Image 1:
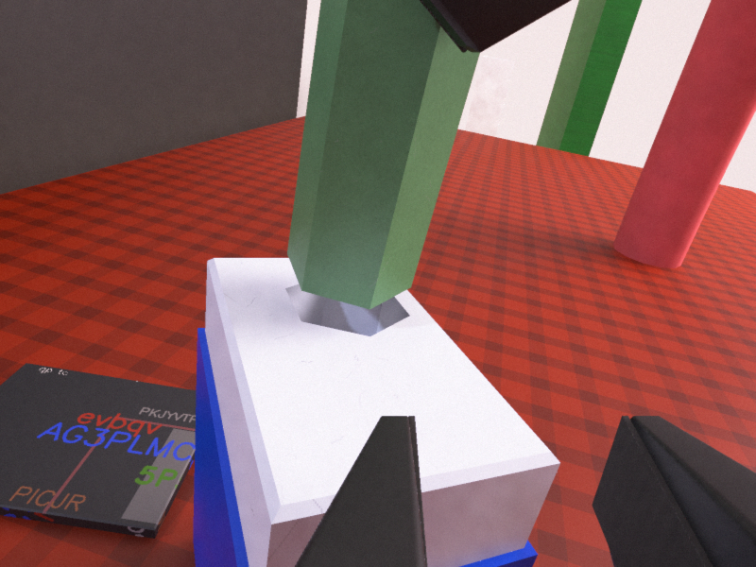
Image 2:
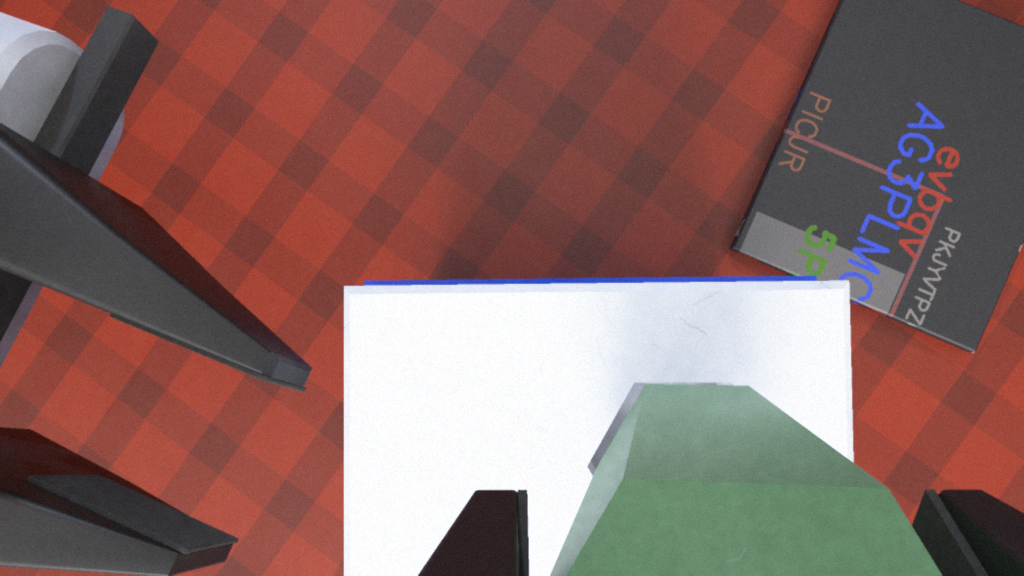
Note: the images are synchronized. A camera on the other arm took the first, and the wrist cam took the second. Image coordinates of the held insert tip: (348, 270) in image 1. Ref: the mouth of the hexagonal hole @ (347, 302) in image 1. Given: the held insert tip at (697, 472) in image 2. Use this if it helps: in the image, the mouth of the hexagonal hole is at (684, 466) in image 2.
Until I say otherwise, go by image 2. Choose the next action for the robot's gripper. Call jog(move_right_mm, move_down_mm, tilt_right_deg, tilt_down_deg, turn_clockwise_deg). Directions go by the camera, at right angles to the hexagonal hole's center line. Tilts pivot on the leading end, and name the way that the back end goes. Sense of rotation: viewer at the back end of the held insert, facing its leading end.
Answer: jog(-0.7, 0.7, 7, 0, 0)
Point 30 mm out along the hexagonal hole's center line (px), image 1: (366, 186)
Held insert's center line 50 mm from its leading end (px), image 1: (394, 55)
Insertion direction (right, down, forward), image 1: [-0.17, 0.89, 0.43]
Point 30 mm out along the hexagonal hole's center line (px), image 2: (721, 511)
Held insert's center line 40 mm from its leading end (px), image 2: (714, 543)
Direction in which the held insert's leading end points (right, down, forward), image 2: [0.18, 0.04, 0.98]
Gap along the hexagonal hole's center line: 9 mm
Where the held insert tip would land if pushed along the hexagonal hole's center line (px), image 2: (688, 462)
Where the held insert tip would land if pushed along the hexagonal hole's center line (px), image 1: (344, 300)
